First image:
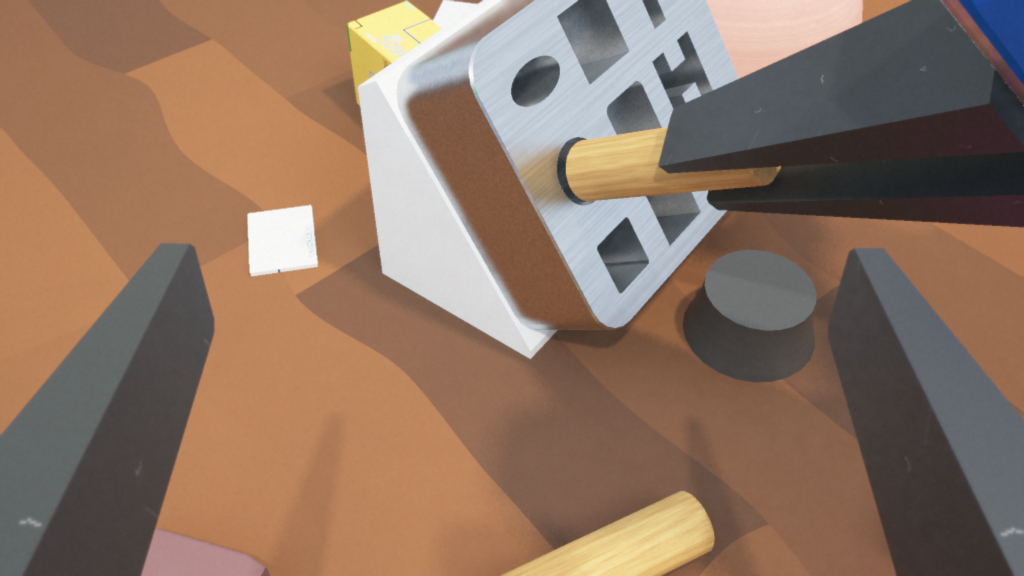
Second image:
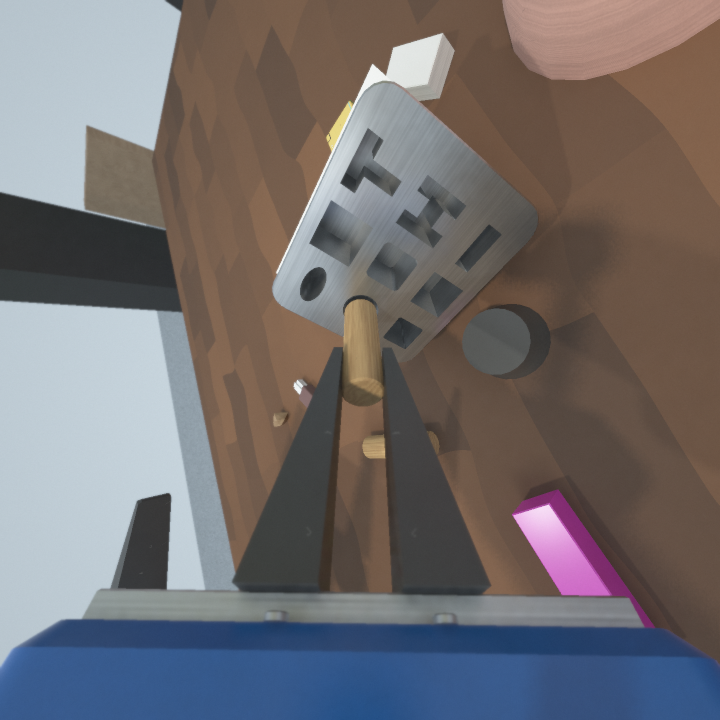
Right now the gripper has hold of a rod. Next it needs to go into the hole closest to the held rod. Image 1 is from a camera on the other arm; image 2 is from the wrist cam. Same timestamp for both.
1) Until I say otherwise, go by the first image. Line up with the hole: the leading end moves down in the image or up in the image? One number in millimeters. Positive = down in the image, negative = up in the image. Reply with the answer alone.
-0.1
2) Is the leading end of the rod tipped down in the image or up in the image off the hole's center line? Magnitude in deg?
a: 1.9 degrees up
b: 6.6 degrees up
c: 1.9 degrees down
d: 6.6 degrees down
a
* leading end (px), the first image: [585, 171]
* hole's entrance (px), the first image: [581, 171]
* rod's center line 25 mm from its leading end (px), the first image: [650, 163]
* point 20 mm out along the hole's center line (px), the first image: [631, 162]
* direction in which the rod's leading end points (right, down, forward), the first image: [-0.67, 0.00, 0.74]
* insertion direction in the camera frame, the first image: [-0.66, 0.03, 0.75]
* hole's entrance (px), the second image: [360, 310]
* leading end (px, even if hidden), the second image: [360, 312]
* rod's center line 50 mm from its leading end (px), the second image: [362, 373]
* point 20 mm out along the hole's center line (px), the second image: [360, 330]
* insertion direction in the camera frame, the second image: [0.01, -0.65, 0.76]
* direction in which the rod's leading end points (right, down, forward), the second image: [-0.02, -0.67, 0.74]
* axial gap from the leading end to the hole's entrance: 1.5 mm
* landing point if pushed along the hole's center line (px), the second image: [360, 310]
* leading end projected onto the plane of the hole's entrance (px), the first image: [581, 171]
